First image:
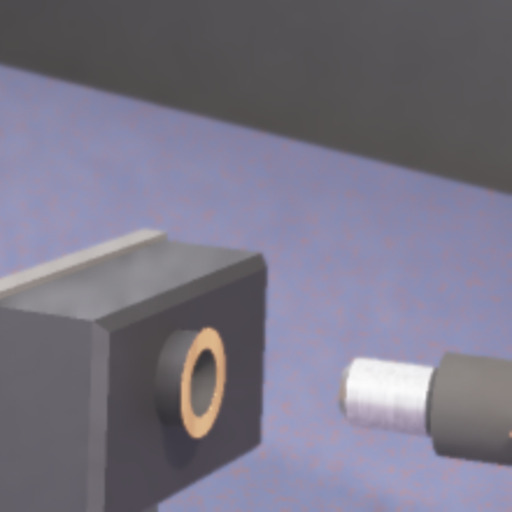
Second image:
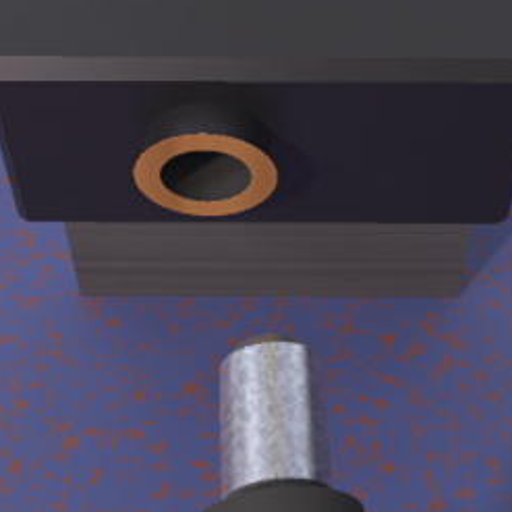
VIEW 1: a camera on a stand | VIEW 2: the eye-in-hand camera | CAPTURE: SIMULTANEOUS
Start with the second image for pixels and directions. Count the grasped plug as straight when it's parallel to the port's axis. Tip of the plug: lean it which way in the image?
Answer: Right
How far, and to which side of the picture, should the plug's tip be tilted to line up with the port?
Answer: 4° to the right
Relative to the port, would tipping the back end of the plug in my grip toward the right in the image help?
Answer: No
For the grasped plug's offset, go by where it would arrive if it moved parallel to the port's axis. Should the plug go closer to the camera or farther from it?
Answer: Farther
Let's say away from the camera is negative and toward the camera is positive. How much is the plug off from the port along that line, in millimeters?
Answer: +1 mm
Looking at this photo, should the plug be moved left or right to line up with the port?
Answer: It should be moved left.
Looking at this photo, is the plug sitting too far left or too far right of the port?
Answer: It's sitting too far right.
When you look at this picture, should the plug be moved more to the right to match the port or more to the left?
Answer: left
